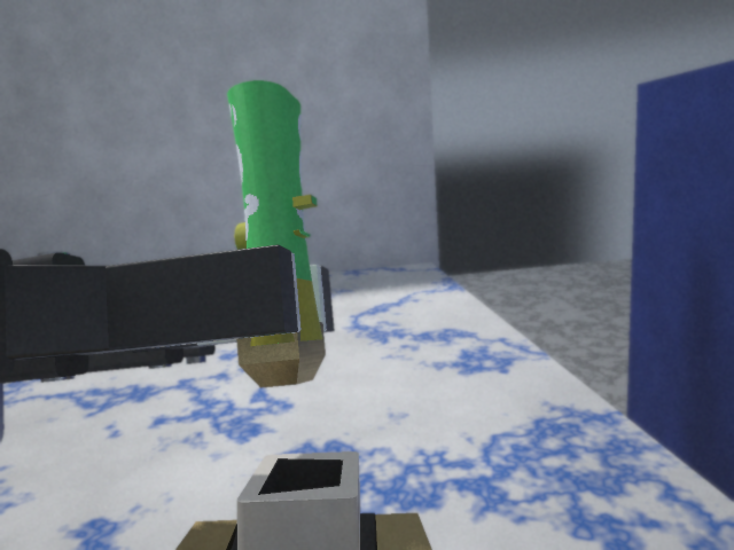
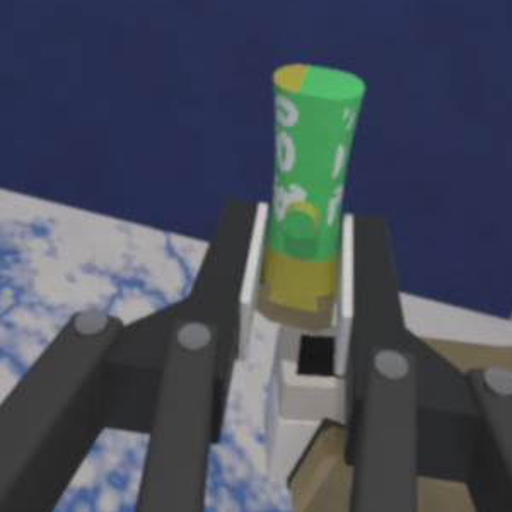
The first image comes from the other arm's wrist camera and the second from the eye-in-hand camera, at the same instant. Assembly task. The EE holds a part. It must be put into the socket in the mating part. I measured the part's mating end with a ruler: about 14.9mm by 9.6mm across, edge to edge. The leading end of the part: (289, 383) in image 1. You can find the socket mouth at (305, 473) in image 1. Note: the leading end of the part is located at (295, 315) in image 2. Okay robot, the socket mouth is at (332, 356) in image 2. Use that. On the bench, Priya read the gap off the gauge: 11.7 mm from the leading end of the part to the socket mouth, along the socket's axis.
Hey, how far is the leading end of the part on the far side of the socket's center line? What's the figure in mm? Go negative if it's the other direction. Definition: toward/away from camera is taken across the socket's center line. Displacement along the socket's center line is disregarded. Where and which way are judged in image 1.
10.0

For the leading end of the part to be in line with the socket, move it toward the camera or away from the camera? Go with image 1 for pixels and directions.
toward

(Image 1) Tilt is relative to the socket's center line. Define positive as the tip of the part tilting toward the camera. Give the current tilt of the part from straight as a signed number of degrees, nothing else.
4

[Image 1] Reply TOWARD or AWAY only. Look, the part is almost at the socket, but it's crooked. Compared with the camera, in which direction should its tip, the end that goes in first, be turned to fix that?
AWAY

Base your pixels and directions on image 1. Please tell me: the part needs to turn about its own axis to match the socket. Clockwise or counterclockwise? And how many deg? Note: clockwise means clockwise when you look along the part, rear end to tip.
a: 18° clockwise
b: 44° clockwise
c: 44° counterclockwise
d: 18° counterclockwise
d

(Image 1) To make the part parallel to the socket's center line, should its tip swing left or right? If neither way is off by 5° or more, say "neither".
neither

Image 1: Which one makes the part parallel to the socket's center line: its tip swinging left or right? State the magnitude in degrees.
left, 3°
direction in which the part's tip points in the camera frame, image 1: [0.10, 0.99, -0.12]
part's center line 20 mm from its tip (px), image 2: (304, 227)
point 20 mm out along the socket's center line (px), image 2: (348, 269)
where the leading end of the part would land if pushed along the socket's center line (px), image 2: (286, 366)
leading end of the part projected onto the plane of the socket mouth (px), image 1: (291, 455)
